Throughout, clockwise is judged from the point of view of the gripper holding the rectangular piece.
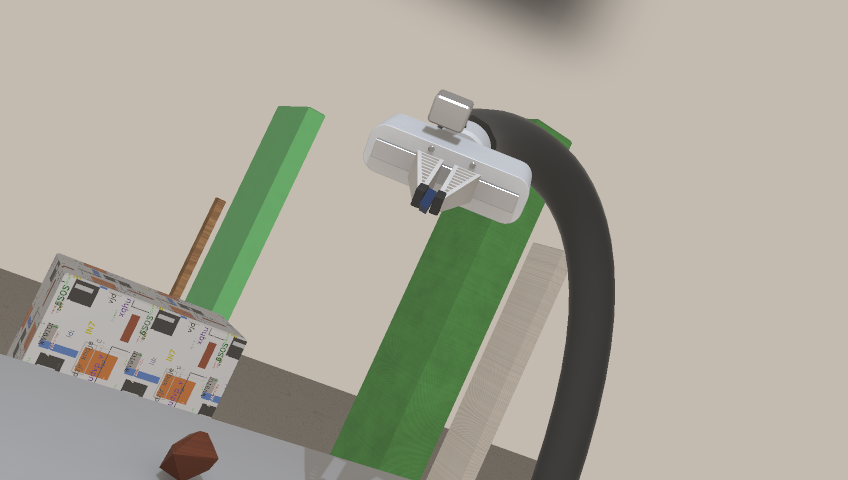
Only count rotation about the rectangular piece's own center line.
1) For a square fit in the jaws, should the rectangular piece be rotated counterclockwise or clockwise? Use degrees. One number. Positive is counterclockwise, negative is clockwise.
-8
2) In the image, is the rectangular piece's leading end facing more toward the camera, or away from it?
toward
